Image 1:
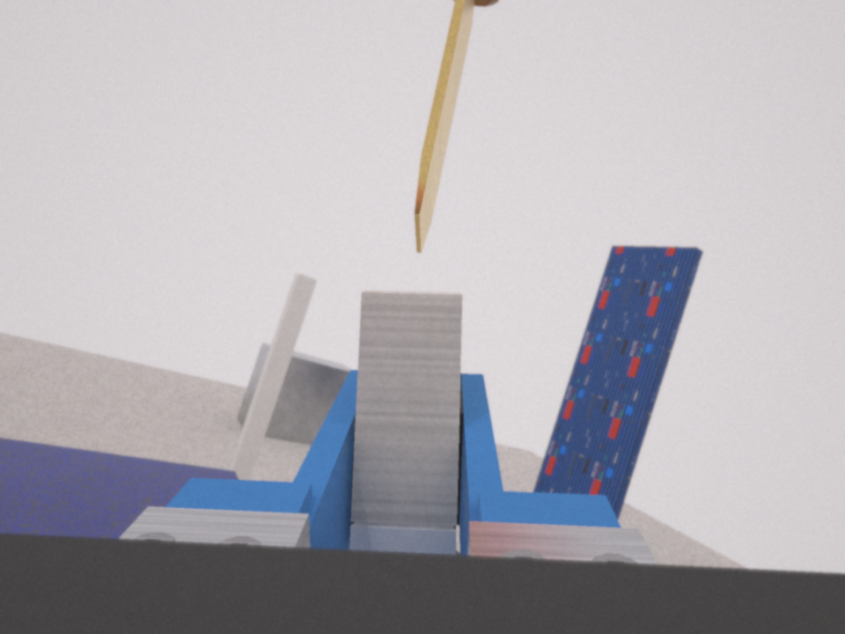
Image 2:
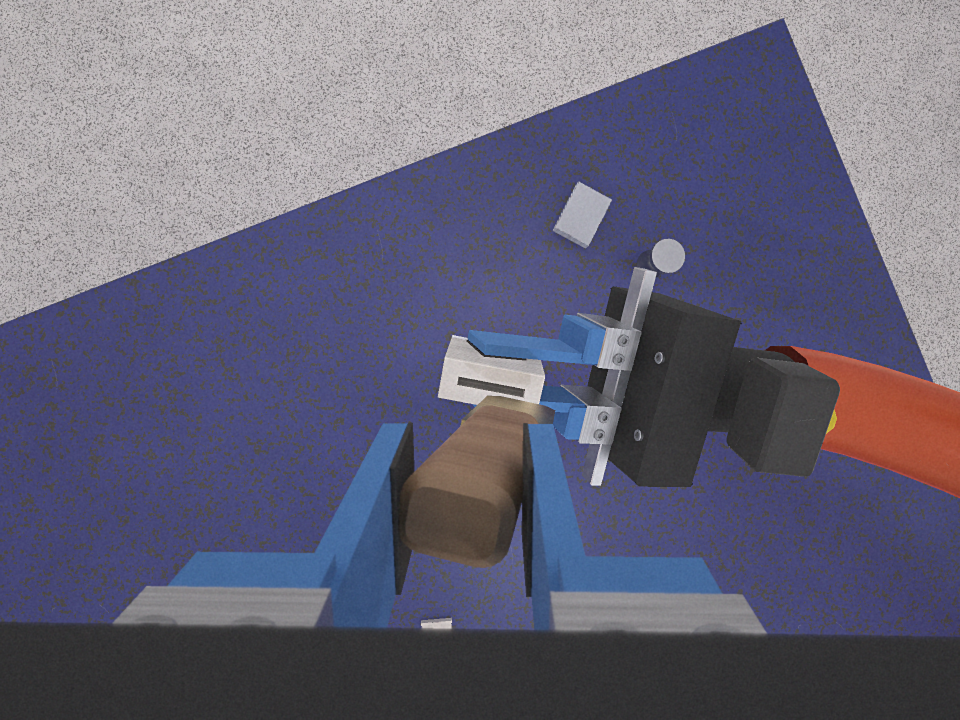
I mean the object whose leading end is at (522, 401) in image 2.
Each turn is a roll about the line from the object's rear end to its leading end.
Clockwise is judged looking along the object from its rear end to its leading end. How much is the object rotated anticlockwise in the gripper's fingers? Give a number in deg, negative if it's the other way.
-11
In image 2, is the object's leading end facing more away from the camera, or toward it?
away
